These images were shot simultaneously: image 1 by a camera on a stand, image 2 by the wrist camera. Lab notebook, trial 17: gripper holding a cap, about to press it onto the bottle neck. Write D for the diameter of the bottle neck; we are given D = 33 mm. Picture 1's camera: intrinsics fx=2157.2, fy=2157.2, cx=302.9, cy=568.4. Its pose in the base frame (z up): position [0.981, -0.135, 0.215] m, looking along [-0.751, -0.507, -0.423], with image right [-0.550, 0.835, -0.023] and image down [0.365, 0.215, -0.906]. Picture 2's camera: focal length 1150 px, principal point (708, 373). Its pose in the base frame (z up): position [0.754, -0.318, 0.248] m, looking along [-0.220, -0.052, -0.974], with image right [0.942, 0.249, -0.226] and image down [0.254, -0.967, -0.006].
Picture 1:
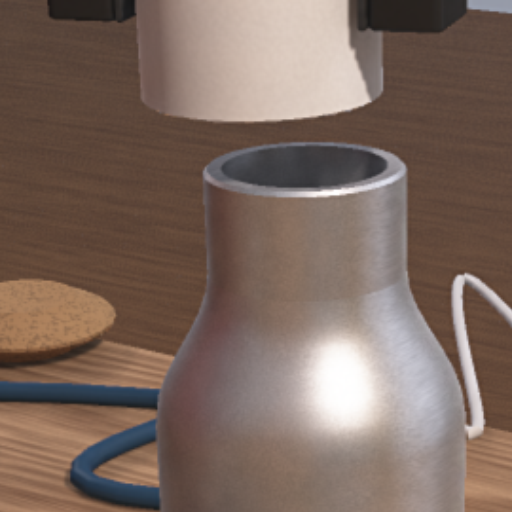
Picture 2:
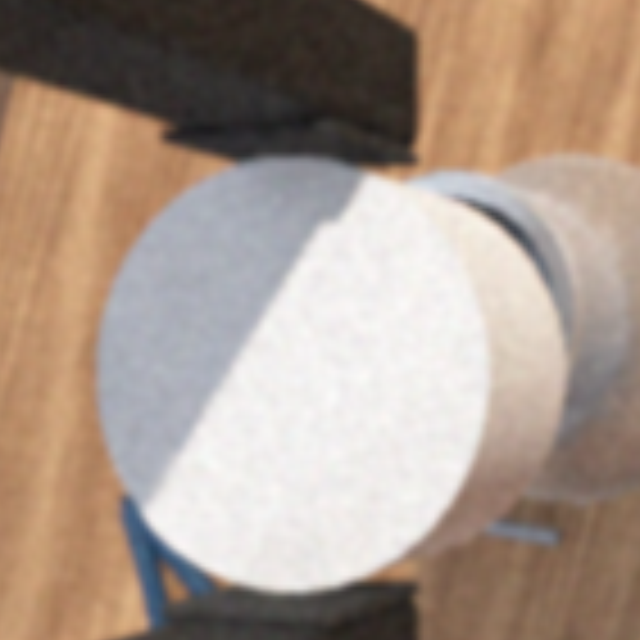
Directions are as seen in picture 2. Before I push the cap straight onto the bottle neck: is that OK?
No. Move the cap 7 mm up in the image. Then push it straight on.
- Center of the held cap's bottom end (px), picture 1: (262, 94)
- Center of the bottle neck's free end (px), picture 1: (304, 165)
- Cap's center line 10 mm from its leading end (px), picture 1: (259, 31)
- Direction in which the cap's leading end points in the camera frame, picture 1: [0.03, 0.90, 0.43]
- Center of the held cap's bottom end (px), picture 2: (391, 373)
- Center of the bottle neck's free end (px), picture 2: (444, 312)
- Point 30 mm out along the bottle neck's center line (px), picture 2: (294, 293)
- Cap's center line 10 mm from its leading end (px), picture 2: (341, 373)
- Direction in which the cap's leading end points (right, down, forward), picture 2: [0.22, 0.00, 0.98]
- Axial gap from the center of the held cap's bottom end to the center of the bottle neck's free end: 11 mm
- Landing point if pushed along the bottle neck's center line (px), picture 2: (439, 374)
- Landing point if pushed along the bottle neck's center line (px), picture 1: (264, 162)
